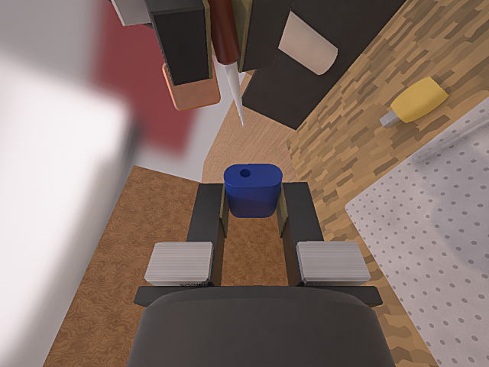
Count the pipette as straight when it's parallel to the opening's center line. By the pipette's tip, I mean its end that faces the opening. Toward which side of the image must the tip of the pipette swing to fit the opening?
Left
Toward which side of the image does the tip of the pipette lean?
Right
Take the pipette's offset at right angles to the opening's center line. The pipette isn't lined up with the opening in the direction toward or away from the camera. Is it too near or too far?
Too far
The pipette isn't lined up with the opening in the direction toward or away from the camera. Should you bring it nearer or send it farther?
Nearer
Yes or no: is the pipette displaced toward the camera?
No
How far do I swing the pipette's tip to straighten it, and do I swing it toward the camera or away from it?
4°, toward the camera
